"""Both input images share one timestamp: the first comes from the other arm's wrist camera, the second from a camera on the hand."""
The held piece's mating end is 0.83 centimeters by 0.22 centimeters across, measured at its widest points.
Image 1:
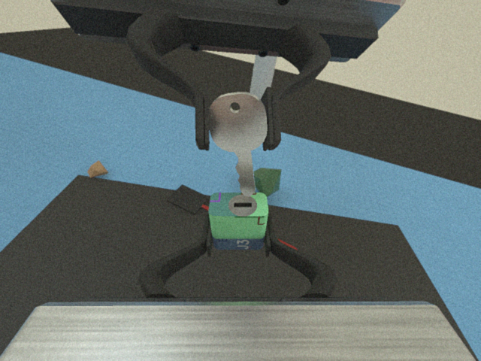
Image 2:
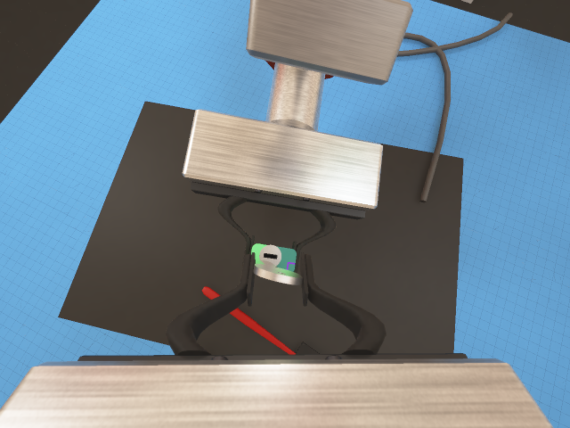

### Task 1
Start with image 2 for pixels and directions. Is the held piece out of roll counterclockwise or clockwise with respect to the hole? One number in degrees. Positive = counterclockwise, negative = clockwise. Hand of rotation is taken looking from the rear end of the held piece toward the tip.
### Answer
-5
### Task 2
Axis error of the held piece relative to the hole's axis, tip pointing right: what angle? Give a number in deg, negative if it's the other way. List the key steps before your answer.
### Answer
Tip at x=265, y=262
30 mm back along its center line: x=274, y=271
If it were straight, that would be at x=268, y=263
The difference has a component of 7.0 px right
At about 1.97 px/mm, that's 7.0 / 1.97 = 3.6 mm
Its rear end leans asin(3.6 / 30) = 7° that way, so its tip points left
Answer: -7
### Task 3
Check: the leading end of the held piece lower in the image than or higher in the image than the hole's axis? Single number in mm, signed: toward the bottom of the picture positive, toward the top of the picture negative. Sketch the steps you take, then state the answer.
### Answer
Tip at x=265, y=262, hole at x=270, y=256
Gap along the axis ≈ 2.3 mm
Pushed straight in, it lands at x=265, y=262
Its miss has a component of 6.5 px toward the bottom of the picture
Scale that way ≈ 1.59 px/mm
Offset = 6.5 / 1.59 = 4.1 mm
Answer: 4.1
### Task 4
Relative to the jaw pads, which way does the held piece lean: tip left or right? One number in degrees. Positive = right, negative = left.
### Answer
-12
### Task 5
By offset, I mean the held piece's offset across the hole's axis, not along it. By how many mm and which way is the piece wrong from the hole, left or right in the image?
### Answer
3.1 mm left
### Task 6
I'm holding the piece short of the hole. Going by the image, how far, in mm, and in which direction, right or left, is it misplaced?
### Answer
3.1 mm, left
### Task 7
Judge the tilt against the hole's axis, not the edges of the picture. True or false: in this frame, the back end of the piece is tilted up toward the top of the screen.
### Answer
False
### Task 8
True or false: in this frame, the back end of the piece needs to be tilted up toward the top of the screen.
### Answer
True
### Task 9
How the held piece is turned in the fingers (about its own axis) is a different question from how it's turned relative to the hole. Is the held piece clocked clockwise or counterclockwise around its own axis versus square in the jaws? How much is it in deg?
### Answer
clockwise, 14°
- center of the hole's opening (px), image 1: x=242, y=205
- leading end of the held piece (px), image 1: x=247, y=195
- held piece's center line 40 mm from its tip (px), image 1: x=236, y=117
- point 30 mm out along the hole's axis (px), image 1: x=244, y=154
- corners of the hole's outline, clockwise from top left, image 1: x=233, y=202, x=251, y=202, x=251, y=207, x=233, y=207
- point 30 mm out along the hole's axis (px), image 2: x=273, y=255
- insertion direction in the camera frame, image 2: [-0.12, 0.19, 0.98]
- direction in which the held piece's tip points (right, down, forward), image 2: [-0.23, 0.05, 0.97]
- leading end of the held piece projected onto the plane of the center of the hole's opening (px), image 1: x=247, y=198
